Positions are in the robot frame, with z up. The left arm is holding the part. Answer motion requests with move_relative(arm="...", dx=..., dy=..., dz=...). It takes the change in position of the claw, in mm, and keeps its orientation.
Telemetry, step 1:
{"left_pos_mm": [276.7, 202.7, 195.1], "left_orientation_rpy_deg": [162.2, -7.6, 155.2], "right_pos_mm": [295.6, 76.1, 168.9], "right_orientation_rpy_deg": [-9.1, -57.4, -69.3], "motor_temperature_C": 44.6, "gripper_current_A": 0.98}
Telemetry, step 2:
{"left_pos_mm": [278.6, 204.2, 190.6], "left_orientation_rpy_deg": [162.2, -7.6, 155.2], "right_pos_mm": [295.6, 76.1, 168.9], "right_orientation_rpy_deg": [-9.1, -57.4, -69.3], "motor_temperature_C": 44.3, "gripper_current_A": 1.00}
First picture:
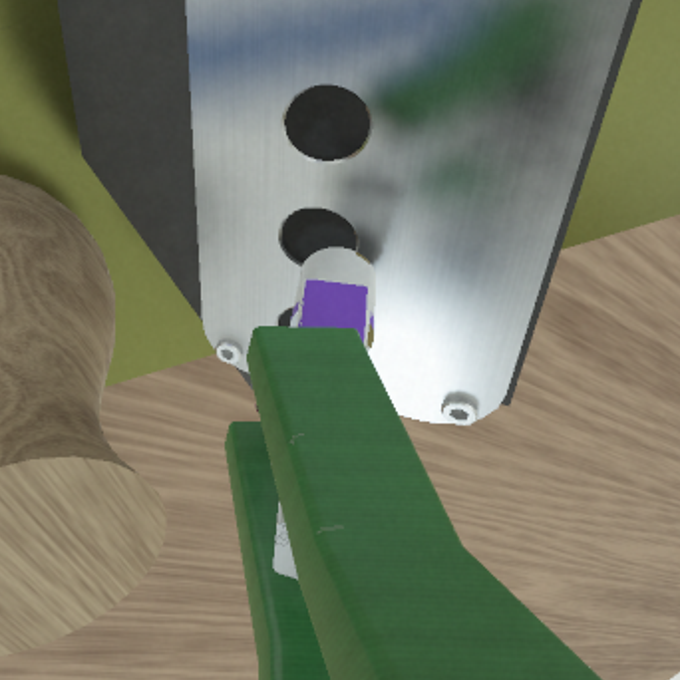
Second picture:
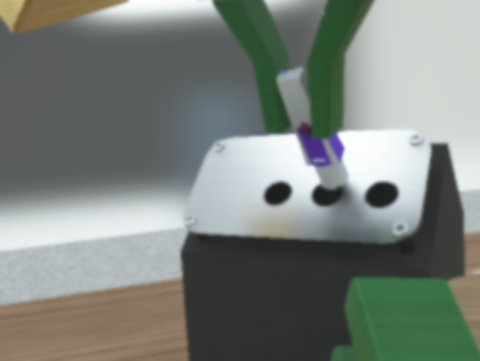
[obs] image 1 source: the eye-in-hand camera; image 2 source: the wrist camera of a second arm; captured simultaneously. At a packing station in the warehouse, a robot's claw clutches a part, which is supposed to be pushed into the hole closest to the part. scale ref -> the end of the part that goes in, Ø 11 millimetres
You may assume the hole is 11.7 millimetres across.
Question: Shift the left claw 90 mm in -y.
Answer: move_relative(arm="left", dx=0.0, dy=-90.0, dz=0.0)
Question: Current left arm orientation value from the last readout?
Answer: [162.2, -7.6, 155.2]
